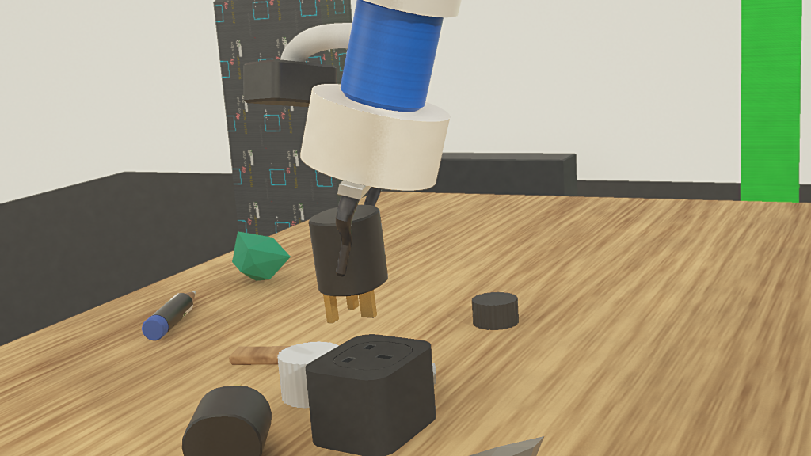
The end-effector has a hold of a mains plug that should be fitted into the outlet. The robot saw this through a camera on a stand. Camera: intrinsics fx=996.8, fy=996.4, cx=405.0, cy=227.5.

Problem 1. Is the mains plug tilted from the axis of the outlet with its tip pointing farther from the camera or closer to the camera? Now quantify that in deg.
1° farther
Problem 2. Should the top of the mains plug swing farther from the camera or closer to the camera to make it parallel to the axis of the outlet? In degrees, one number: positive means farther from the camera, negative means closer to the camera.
1
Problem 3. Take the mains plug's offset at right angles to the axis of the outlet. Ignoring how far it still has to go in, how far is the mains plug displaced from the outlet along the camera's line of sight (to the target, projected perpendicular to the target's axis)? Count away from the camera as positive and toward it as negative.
+5 mm
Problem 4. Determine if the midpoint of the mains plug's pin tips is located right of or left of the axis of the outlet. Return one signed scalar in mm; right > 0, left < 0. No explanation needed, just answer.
-7
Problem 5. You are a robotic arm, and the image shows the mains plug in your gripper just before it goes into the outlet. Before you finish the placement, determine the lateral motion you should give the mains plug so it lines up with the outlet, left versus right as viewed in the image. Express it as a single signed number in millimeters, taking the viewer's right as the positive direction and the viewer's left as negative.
+7 mm
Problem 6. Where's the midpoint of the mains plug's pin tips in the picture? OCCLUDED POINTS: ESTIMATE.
(357, 315)
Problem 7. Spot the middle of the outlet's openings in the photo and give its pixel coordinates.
(373, 355)
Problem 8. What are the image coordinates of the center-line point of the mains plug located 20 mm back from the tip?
(353, 282)
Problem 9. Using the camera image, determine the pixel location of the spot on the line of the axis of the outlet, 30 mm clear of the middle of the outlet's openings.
(368, 303)
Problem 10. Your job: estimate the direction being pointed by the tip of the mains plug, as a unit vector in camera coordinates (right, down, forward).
[0.11, 0.96, 0.25]
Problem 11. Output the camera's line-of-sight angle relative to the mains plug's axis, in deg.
71
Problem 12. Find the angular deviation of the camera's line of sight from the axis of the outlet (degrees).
70
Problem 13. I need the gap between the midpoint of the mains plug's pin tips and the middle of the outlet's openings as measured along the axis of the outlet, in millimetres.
22
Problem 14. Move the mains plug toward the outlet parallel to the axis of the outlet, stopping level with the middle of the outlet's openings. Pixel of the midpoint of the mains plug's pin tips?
(361, 353)
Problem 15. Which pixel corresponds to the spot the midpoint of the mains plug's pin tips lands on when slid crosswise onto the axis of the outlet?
(369, 317)
